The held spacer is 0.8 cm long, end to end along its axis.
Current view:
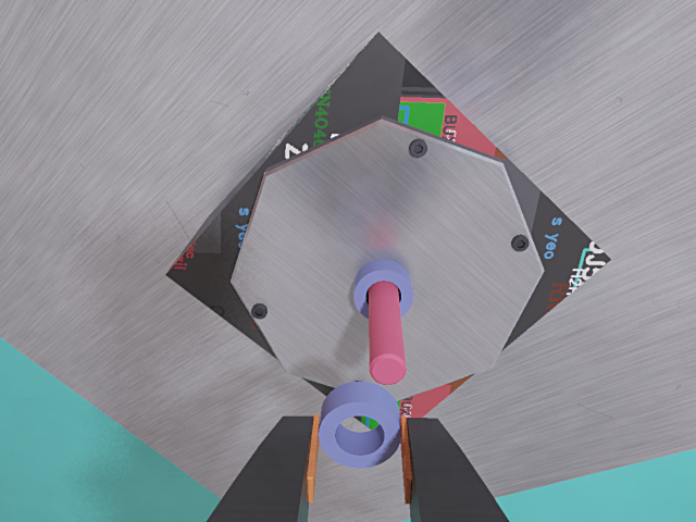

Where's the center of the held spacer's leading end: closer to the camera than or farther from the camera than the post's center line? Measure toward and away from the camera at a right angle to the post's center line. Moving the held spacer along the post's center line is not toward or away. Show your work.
Leading end at (360, 413), post at (388, 371)
Gap along the axis ≈ 13.6 mm
Pushed straight on, it lands at (360, 380)
Its miss has a component of 9.0 px farther from the camera
Scale that way ≈ 3.21 px/mm
Offset = 9.0 / 3.21 = 2.8 mm
Answer: Farther
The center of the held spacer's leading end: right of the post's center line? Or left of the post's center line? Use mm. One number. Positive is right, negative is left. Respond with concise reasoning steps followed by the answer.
Leading end at (360, 413), post at (388, 371)
Gap along the axis ≈ 13.6 mm
Pushed straight on, it lands at (360, 380)
Its miss has a component of 27.7 px left
Scale that way ≈ 3.83 px/mm
Offset = 27.7 / 3.83 = 7.2 mm
Answer: -7.2
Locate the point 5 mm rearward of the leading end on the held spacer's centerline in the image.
(359, 426)
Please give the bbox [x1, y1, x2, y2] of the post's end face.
[372, 358, 403, 384]
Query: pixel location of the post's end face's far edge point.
(388, 384)
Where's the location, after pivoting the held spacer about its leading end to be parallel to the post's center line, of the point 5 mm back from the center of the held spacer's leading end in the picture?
(360, 426)
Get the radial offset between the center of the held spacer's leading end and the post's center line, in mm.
7.8 mm
